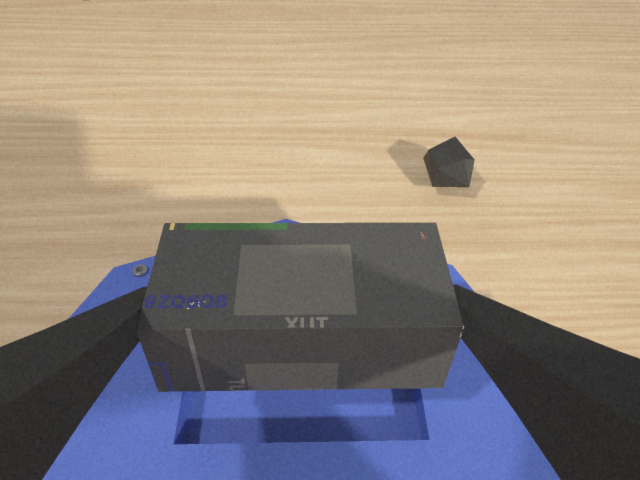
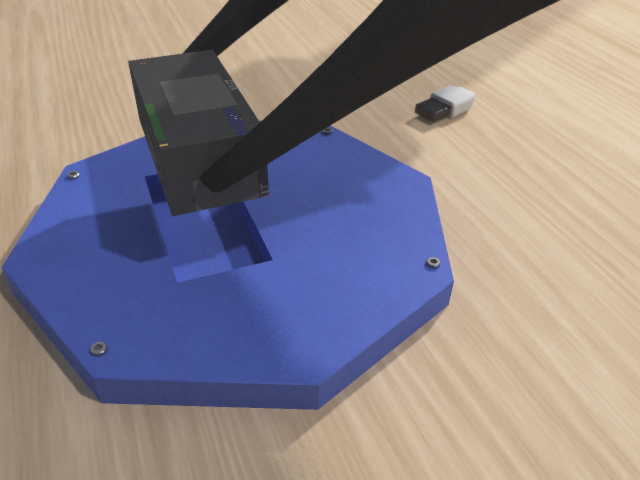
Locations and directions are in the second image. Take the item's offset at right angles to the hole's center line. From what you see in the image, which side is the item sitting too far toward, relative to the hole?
The right
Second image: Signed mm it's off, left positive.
-0.7 mm
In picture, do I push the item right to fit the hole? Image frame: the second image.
No
